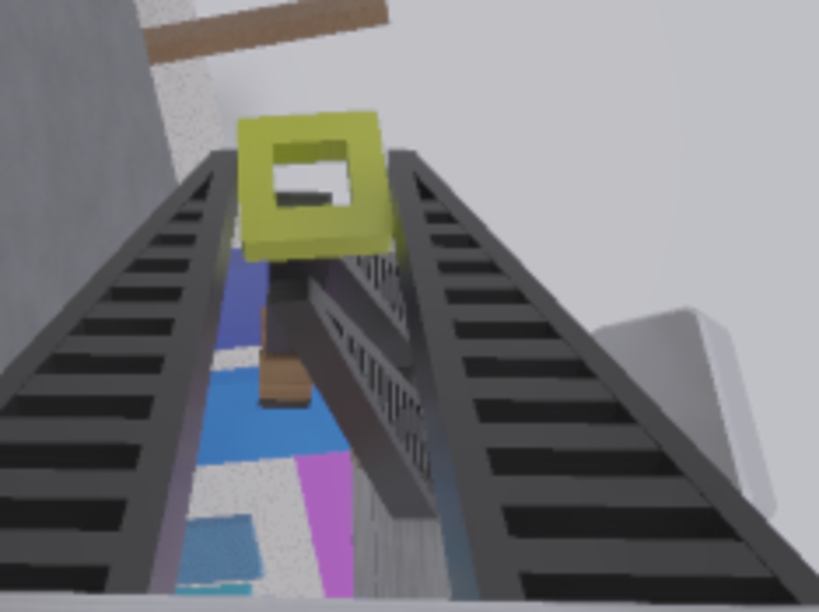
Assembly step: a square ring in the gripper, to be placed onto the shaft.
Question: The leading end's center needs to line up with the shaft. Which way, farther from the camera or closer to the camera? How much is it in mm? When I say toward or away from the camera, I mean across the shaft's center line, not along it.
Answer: Closer, 0.5 mm
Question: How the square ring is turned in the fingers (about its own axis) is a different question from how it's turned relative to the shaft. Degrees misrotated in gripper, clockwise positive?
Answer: -4°
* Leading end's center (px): [312, 194]
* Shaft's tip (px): [301, 215]
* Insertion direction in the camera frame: [-0.03, 0.53, 0.85]
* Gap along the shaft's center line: 6.7 mm
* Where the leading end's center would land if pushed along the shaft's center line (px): [309, 213]
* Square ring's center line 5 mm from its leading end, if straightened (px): [314, 179]
